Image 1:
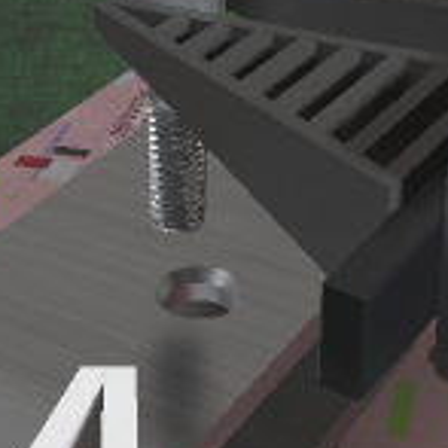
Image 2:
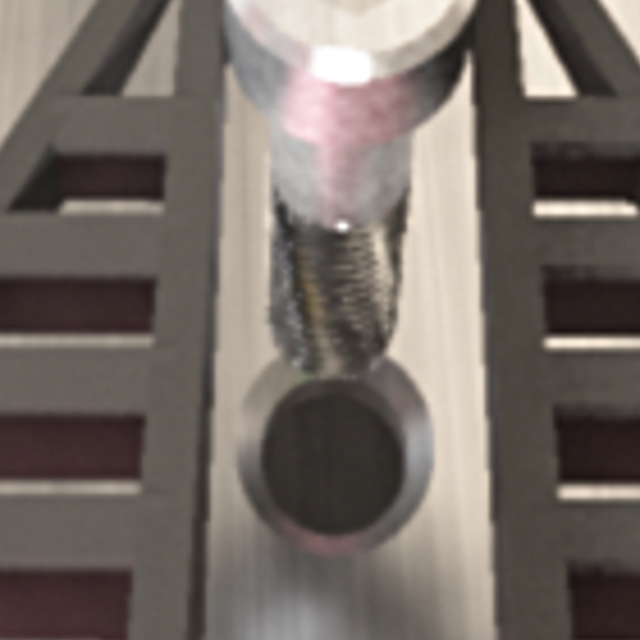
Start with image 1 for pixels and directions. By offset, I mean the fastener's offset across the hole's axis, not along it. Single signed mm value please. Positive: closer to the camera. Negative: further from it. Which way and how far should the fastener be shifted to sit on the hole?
1.8
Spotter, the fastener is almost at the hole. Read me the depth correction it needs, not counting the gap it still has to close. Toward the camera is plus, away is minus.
+1.8 mm
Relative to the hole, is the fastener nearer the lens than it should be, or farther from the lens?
Farther
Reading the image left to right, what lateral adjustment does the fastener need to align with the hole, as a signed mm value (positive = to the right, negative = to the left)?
+3.6 mm
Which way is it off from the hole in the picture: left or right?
Left
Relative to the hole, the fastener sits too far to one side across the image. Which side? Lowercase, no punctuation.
left
